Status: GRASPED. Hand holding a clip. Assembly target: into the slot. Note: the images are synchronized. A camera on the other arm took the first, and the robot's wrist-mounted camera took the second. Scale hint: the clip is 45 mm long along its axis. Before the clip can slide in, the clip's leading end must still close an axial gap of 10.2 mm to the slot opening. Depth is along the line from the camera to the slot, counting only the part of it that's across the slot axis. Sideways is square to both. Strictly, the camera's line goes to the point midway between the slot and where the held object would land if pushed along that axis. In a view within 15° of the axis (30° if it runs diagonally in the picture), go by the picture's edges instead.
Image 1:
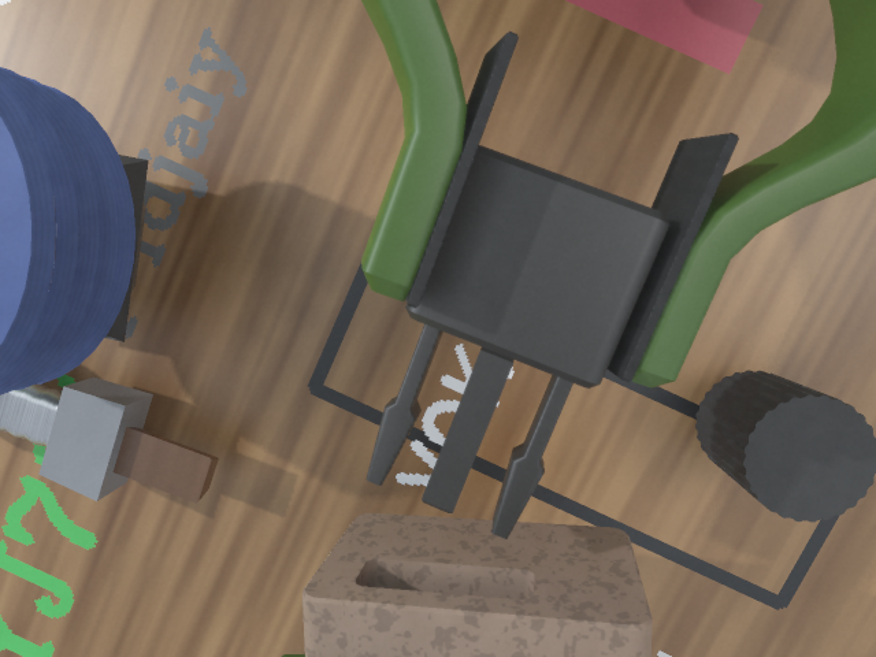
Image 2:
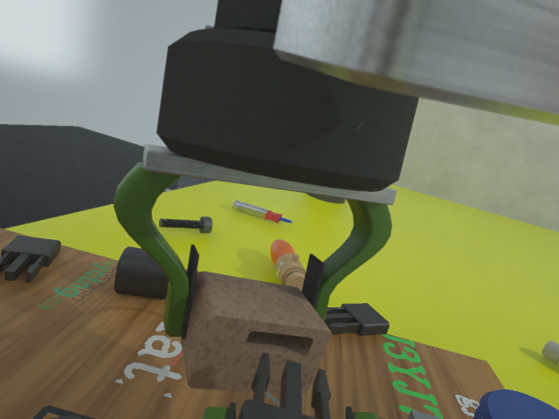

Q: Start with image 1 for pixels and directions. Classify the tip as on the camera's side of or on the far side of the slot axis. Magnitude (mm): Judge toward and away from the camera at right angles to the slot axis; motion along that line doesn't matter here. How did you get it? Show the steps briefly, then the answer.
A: Image 1: tip at (438, 500), slot at (445, 577)
Image 2: tip at (291, 369), slot at (279, 344)
Let g be the gap along the axis, d the offset away from image 1's camera, and s the offset to the right in image 1
s ≈ -0.7 mm
In image 1 it looks 9.8 mm out along the axis: 0.87 g + 0.48 d = 9.8
In image 2 it looks -0.4 mm across the axis (right is positive): -0.54 d - 0.84 s = -0.4
Solving: g = 10.3 mm, d = 1.8 mm
=> far side, 1.8 mm
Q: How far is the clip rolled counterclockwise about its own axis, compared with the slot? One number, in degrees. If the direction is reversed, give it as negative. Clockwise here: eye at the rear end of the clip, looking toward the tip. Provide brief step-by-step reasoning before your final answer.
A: Across its tip, its midline runs from (370, 471) to (507, 529)
Matched to the slot, that would run from (371, 470) to (507, 530)
So it's rolled about 2° counterclockwise
=> 2
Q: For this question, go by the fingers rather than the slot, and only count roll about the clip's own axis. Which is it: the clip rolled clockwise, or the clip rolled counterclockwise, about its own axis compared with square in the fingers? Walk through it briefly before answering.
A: Across its tip, its midline runs from (370, 471) to (507, 529)
Square in the fingers, that would run from (368, 480) to (505, 519)
So it's rolled about 17° clockwise
=> clockwise
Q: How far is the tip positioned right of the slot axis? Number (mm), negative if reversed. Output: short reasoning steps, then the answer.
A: Tip at (438, 500), slot at (445, 577)
Gap along the axis ≈ 10.2 mm
Pushed straight in, it lands at (439, 570)
Its miss has a component of 5.1 px left
Scale that way ≈ 7.31 px/mm
Offset = 5.1 / 7.31 = 0.7 mm
=> -0.7
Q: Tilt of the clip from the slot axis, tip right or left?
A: left
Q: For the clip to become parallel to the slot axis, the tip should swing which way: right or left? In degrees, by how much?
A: right, 22 deg
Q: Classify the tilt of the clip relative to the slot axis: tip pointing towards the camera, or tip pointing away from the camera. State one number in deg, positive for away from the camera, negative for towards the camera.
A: 3
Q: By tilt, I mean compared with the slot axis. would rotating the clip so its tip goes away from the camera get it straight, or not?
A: no
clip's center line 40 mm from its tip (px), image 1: (550, 221)
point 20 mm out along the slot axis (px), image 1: (442, 434)
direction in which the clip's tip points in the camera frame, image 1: [-0.35, 0.92, 0.16]
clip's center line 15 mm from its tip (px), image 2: (290, 403)
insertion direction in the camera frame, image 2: [-0.32, -0.31, 0.90]
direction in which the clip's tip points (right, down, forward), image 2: [0.04, -0.22, 0.98]
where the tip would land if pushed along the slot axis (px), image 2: (280, 348)
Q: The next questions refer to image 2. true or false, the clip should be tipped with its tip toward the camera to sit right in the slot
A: true
